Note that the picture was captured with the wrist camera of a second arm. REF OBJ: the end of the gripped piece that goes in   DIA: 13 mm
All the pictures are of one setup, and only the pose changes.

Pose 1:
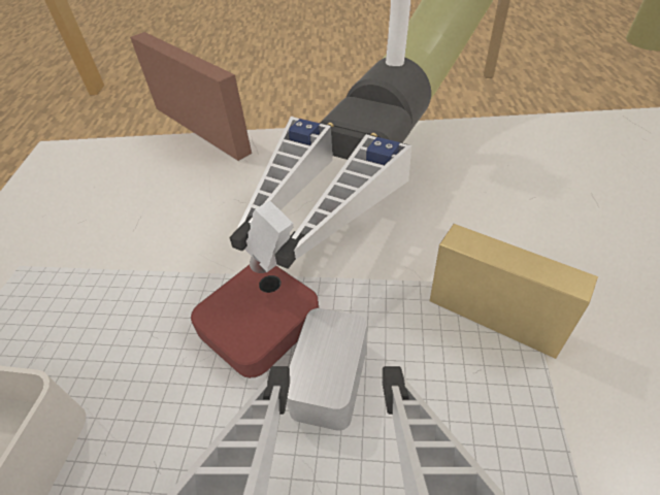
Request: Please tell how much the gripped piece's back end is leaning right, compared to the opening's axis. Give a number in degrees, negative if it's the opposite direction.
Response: 15
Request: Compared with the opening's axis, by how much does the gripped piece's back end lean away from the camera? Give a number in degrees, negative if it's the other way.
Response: -16
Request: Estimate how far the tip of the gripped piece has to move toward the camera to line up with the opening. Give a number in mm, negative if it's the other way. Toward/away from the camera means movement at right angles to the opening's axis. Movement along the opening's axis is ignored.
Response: 1.3
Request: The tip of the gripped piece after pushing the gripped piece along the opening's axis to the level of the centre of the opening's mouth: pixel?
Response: [264, 283]
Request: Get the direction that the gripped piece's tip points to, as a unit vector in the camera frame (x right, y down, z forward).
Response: [-0.28, 0.53, 0.80]

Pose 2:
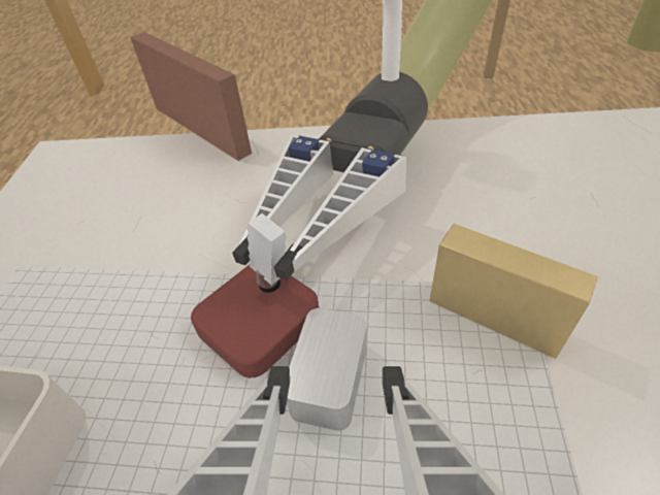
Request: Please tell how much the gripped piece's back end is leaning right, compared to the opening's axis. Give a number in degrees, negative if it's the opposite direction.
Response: 7
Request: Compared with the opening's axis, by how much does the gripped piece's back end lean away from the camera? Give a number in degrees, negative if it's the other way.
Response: -8
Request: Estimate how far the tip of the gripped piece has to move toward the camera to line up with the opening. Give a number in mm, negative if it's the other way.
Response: -1.2
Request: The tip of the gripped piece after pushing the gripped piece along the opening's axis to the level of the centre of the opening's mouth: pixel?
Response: [268, 285]
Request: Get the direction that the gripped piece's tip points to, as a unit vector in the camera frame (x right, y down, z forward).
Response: [-0.12, 0.62, 0.77]

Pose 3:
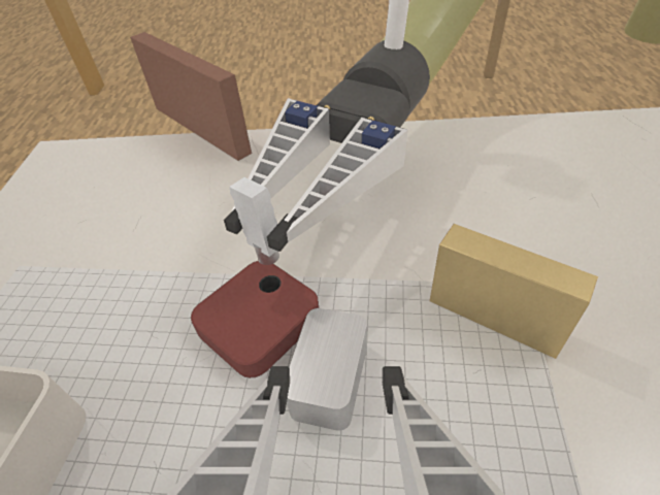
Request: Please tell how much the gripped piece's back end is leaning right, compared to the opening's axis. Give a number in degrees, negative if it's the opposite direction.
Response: -3
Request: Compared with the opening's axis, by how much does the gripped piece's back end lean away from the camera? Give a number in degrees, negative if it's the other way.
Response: 4
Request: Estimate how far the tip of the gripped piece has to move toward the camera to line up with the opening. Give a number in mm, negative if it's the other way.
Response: -3.5
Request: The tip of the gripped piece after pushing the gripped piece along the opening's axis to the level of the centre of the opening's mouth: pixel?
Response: [275, 286]
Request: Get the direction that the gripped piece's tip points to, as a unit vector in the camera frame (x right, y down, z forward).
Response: [0.11, 0.73, 0.67]

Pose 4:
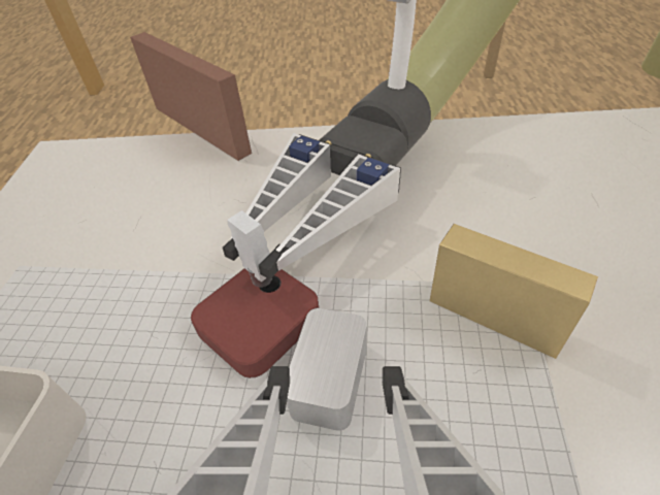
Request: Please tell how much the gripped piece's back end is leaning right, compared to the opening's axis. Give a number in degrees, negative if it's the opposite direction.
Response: -2
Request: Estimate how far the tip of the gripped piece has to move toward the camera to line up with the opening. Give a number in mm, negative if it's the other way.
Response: 4.4
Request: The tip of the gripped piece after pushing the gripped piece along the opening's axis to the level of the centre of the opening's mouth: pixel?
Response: [262, 280]
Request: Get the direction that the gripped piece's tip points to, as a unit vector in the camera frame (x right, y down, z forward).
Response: [0.08, 0.69, 0.72]

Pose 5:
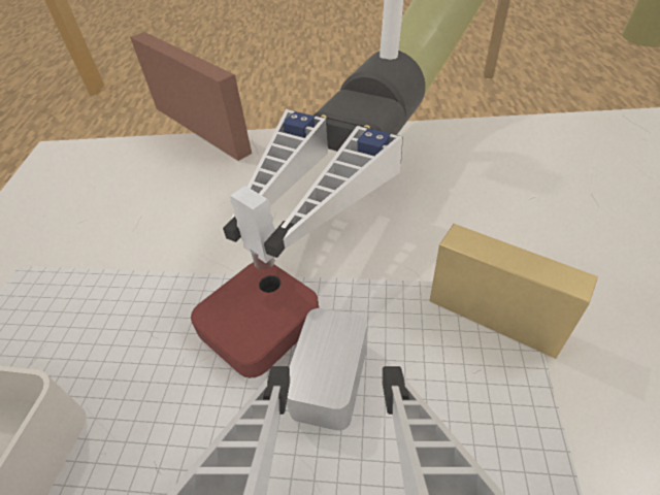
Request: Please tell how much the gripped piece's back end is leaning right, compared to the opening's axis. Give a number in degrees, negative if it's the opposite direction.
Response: 0
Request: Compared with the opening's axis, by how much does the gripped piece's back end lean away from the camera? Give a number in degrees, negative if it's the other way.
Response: 0
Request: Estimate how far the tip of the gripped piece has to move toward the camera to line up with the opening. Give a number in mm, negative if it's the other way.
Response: 0.0
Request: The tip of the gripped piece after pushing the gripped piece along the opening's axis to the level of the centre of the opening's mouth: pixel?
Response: [269, 283]
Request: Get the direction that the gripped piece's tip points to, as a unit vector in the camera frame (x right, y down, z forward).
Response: [0.05, 0.69, 0.72]

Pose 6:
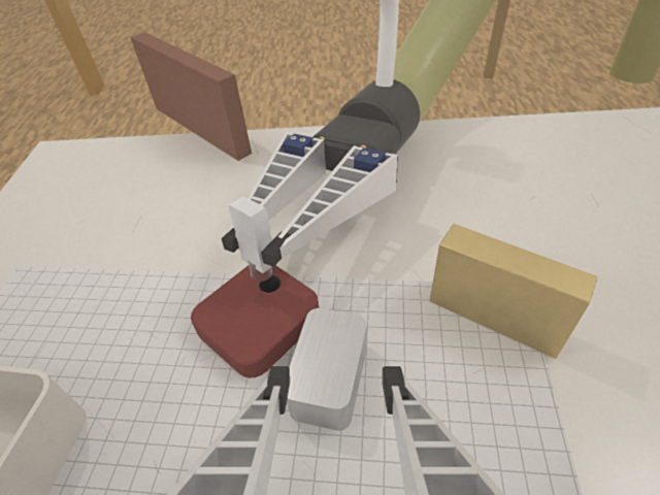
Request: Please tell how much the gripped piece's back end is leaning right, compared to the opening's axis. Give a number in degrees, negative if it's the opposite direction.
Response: 1
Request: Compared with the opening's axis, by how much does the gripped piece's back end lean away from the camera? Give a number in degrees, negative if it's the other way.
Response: 5
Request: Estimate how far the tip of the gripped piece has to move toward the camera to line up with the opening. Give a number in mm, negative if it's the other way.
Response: -2.6
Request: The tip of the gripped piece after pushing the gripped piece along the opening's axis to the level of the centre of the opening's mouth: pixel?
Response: [265, 288]
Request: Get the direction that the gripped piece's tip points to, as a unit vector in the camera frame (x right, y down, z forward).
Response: [0.05, 0.76, 0.65]

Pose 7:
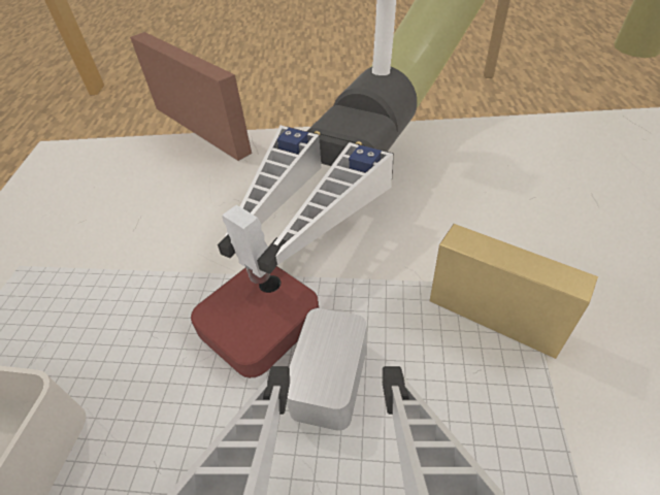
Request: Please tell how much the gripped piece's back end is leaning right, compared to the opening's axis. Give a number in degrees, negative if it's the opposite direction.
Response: -3
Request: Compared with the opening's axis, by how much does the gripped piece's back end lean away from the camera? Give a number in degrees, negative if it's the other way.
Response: 0
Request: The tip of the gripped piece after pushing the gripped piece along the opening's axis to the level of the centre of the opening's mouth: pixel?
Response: [262, 285]
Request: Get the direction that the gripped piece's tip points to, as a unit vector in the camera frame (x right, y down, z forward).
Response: [0.09, 0.68, 0.73]

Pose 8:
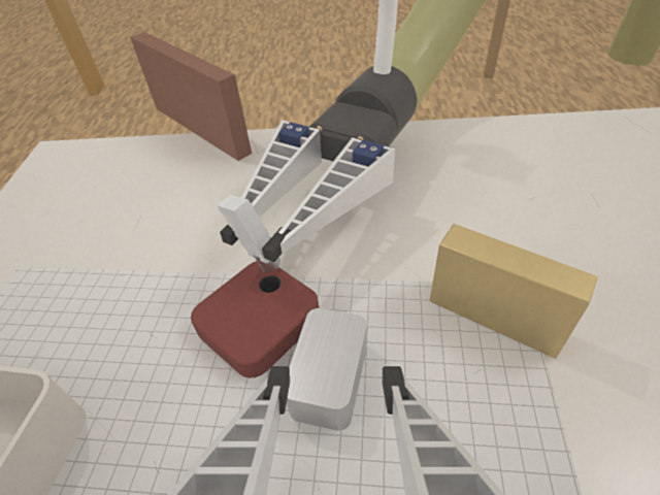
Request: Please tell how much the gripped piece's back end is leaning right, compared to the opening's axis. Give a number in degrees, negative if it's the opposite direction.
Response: -15
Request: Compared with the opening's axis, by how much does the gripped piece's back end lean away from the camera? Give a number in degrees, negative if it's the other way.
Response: 11
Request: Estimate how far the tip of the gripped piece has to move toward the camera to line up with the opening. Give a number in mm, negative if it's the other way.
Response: 3.8
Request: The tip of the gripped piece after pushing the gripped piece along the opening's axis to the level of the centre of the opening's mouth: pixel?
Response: [274, 278]
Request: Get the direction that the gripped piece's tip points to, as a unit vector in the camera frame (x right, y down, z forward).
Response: [0.35, 0.72, 0.60]
